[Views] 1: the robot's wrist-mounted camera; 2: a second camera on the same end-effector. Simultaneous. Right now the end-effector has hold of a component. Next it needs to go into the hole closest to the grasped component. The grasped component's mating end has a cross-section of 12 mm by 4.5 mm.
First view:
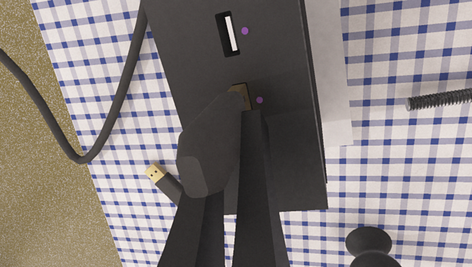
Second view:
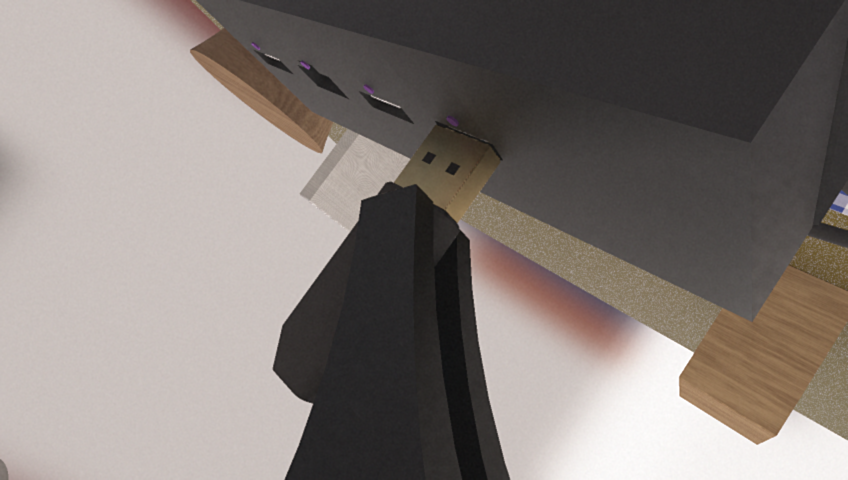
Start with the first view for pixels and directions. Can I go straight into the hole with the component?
Yes. It's lined up and straight, so push it straight in.
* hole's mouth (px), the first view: [243, 102]
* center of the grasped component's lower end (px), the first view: [243, 102]
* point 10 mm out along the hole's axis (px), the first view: [236, 112]
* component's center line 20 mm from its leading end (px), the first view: [227, 126]
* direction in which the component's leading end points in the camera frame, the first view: [0.21, -0.40, 0.89]
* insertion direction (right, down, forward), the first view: [0.21, -0.39, 0.90]
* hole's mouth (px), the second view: [468, 140]
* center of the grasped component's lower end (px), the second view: [468, 141]
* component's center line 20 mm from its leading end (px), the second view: [393, 245]
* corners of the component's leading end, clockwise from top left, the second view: [435, 123], [491, 144], [502, 161], [448, 139]
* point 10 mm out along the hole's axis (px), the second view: [431, 191]
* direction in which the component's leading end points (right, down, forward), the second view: [0.57, -0.81, 0.09]
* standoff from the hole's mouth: 0.2 mm
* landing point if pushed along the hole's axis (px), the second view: [468, 140]
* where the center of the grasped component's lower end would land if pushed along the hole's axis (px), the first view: [243, 102]
